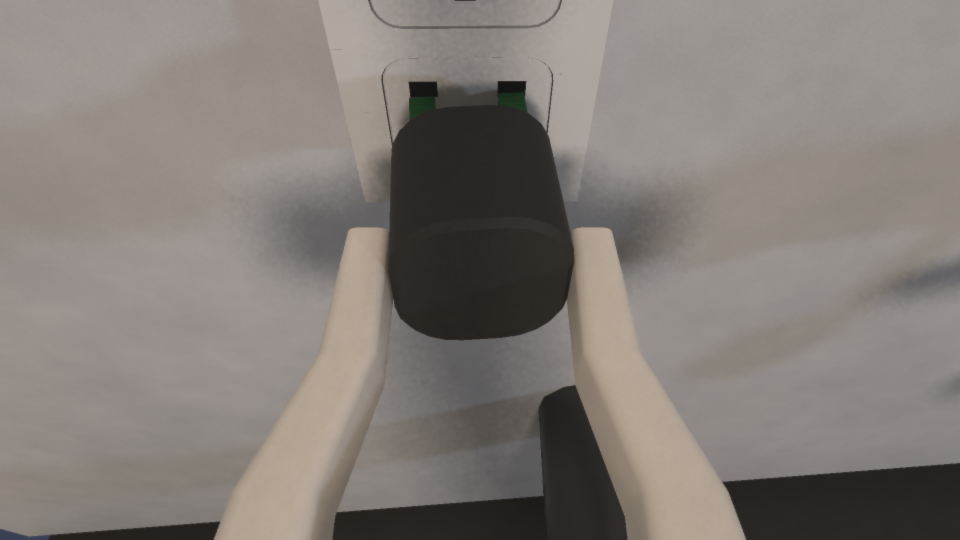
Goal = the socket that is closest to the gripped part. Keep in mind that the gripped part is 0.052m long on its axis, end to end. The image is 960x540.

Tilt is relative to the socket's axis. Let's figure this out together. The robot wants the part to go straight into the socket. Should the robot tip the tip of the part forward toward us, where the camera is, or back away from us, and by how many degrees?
Forward toward us, 3 degrees.

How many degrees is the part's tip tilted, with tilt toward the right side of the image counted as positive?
-4°

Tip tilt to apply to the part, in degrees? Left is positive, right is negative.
-4°

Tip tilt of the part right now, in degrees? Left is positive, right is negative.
+4°

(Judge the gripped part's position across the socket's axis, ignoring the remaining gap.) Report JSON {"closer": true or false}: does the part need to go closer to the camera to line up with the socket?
{"closer": true}
